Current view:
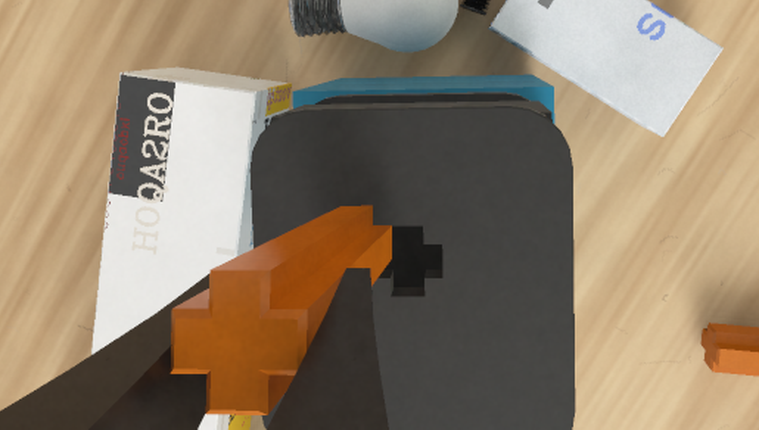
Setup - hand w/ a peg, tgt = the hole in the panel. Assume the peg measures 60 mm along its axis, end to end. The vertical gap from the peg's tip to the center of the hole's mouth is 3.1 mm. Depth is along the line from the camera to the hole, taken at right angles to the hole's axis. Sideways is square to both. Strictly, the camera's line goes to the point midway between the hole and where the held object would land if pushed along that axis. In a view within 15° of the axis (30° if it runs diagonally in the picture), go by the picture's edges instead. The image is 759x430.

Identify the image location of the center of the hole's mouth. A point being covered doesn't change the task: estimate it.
(406, 261)
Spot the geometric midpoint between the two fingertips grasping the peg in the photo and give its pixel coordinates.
(297, 295)
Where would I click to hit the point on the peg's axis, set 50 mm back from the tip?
(271, 313)
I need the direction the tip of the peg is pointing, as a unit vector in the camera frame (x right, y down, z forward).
[0.06, 0.11, 0.99]
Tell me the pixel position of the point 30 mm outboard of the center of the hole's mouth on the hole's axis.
(385, 332)
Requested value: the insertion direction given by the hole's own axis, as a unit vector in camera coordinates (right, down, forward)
[0.05, -0.06, 1.00]
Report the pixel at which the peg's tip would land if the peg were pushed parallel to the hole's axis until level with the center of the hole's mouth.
(360, 236)
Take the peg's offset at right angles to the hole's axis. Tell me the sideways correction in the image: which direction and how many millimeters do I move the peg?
Right, 11 mm
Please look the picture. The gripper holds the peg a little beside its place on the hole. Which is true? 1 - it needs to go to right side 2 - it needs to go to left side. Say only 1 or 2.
1
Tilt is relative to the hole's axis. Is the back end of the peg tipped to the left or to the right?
left
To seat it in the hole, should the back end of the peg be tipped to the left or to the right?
right
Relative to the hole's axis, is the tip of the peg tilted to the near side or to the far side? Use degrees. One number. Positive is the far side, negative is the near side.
8
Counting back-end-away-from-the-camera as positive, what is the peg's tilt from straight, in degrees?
-8 degrees
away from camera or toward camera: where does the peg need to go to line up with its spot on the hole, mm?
away from camera, 1 mm
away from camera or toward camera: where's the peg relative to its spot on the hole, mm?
toward camera, 1 mm
